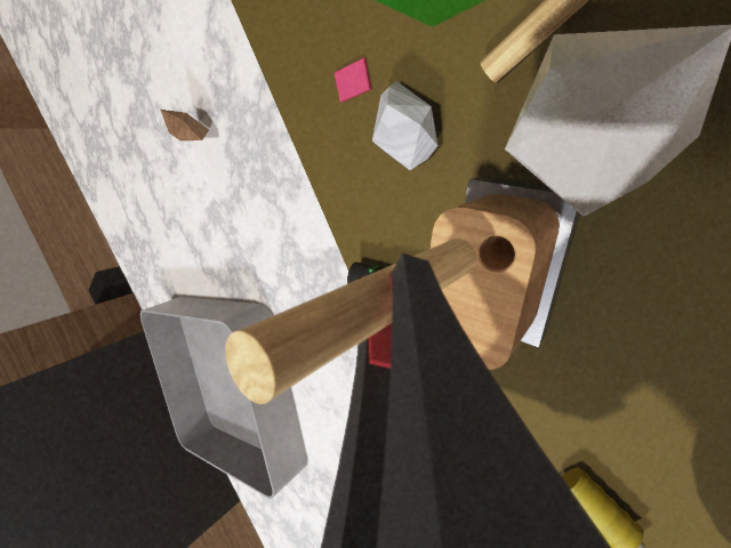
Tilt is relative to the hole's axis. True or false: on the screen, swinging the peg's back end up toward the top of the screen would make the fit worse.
True
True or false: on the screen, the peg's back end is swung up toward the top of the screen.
True
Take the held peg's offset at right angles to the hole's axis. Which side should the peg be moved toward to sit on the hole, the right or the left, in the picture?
right
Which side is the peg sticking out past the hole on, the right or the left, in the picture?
left
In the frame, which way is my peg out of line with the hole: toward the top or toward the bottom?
top
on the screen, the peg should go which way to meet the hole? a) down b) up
a
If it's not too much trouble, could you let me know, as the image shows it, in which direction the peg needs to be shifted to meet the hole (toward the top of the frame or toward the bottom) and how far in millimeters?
Toward the bottom of the frame, 5 mm
